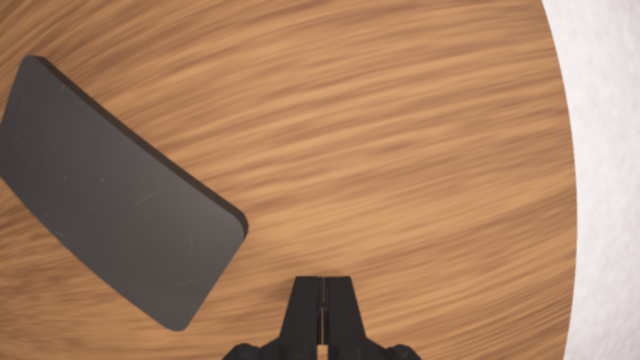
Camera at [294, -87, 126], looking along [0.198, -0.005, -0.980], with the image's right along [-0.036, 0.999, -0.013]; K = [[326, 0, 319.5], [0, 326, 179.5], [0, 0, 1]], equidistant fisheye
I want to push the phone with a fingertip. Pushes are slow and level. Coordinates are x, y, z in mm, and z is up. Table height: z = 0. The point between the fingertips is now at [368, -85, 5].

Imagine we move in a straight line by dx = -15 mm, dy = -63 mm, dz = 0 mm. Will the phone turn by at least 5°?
No

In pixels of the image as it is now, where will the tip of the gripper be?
[179, 251]
